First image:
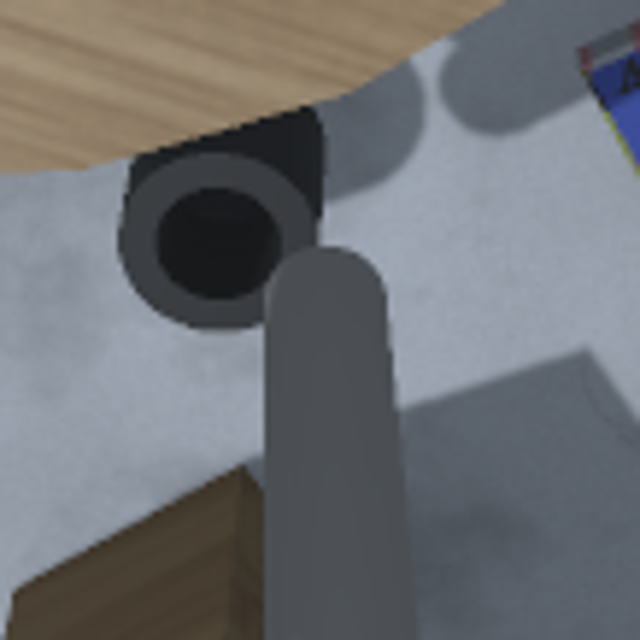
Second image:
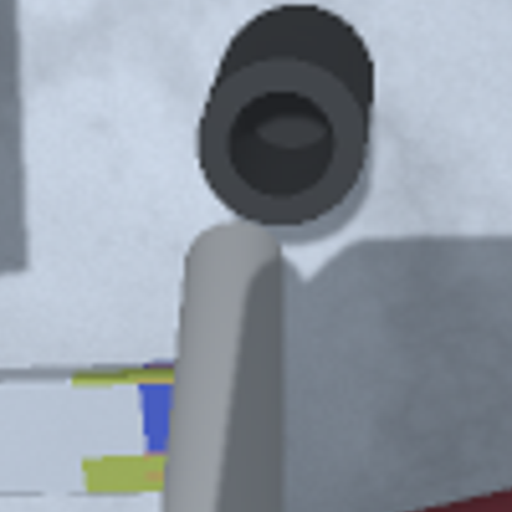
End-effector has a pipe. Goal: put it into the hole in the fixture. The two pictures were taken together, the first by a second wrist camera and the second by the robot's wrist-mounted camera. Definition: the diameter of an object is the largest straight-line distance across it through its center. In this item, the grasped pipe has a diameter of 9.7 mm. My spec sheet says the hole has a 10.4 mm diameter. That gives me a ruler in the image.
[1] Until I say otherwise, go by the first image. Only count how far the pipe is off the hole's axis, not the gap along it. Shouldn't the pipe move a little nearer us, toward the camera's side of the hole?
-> No

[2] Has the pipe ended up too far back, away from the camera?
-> No

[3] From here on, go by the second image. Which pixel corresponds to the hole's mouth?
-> x=280, y=145

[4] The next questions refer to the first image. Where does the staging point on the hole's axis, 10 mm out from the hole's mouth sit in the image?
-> x=210, y=302

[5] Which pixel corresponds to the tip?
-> x=325, y=302

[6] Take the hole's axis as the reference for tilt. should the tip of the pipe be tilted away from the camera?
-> no

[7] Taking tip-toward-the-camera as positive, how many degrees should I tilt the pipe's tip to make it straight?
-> 6 degrees

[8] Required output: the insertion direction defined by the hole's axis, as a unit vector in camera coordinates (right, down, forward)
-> [0.05, -0.47, 0.88]

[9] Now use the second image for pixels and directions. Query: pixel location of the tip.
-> x=234, y=267

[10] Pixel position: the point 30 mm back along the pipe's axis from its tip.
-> x=225, y=441

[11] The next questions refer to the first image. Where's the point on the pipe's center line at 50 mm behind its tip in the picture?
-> x=340, y=601

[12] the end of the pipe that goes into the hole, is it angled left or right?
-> left

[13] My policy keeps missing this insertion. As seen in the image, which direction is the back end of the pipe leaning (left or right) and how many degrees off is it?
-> Right, 2 degrees

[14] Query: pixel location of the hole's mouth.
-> x=218, y=244

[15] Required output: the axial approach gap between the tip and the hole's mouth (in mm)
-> 10.2 mm

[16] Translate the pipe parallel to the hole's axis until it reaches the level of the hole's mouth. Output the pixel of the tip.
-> x=329, y=243

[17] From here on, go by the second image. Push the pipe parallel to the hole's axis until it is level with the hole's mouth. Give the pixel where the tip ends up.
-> x=245, y=227

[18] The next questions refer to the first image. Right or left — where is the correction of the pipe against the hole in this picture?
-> Left

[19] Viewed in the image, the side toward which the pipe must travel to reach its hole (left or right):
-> Left
